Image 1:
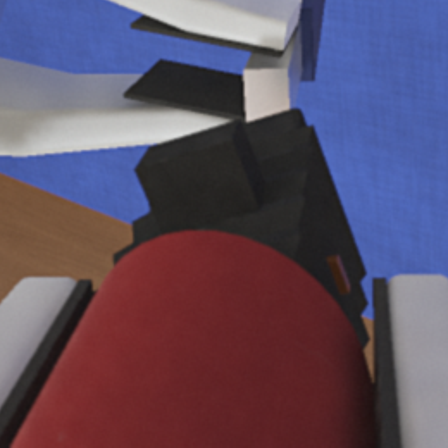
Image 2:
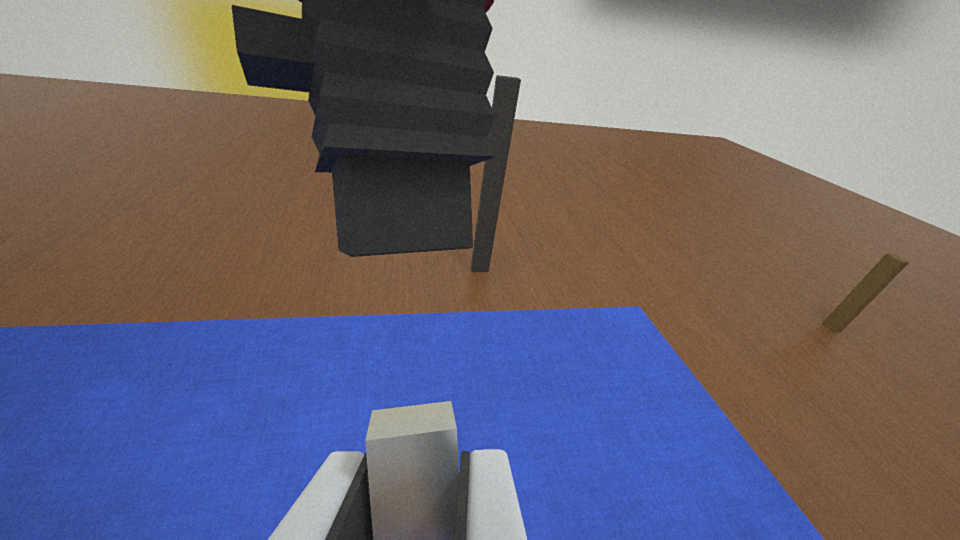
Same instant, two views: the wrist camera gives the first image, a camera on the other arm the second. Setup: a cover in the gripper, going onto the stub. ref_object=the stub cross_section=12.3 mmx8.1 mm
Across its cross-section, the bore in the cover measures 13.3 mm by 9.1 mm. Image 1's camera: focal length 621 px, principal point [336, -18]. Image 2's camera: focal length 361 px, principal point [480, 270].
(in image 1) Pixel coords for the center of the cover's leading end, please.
[276, 171]

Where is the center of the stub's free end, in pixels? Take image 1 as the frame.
[267, 100]

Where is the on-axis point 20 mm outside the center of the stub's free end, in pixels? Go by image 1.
[250, 153]

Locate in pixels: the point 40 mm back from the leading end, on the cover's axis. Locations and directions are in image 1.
[224, 420]

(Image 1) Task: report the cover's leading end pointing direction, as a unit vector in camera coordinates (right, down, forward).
[0.02, -0.22, 0.98]

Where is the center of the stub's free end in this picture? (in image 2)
[412, 419]

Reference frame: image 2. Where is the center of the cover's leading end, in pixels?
[404, 250]

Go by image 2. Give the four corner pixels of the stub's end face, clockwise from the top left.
[372, 410], [451, 401], [456, 428], [365, 440]

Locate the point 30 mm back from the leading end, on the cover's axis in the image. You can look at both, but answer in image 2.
[390, 37]

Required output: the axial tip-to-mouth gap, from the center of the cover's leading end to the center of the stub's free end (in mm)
24.8 mm

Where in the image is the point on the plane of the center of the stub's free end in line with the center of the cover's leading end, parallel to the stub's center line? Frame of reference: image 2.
[413, 404]

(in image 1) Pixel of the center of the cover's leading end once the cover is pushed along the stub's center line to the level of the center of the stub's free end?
[291, 101]

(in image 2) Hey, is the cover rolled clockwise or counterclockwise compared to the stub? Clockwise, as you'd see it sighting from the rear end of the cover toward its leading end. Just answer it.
counterclockwise

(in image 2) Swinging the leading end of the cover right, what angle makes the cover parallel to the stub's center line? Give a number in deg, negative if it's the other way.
0

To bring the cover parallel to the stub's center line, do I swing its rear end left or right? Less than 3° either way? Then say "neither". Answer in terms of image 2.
neither

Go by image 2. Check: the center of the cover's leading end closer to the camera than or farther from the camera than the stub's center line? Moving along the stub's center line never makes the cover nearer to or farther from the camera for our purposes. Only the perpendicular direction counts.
farther

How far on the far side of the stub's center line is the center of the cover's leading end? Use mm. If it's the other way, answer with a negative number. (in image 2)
4.5

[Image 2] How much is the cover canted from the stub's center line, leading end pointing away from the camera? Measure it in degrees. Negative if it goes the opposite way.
0

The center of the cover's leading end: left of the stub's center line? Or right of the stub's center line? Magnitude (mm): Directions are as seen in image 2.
right, 0.4 mm

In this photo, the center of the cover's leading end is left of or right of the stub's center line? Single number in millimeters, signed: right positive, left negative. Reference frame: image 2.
0.4

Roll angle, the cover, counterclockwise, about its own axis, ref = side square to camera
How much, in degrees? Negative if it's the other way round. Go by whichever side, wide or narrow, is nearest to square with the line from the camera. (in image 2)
15

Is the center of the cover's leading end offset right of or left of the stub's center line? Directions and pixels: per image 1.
right
